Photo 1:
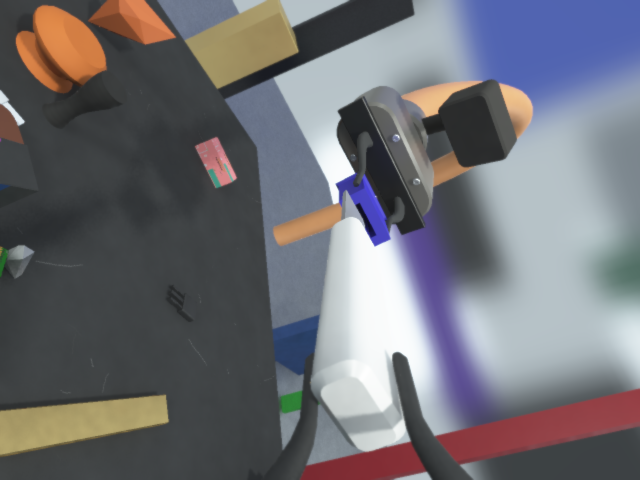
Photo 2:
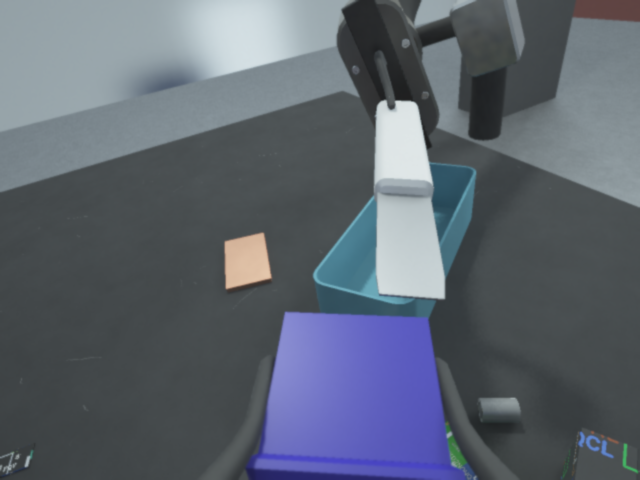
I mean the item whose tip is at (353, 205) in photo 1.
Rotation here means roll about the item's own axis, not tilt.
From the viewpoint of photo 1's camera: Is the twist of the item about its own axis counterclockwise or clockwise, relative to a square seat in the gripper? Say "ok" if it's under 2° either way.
counterclockwise
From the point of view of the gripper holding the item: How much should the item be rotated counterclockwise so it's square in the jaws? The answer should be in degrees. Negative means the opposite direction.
-29
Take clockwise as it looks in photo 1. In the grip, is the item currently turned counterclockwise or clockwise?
counterclockwise
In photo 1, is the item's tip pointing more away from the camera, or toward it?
away
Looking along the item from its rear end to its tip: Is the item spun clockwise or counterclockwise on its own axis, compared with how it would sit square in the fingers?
counterclockwise
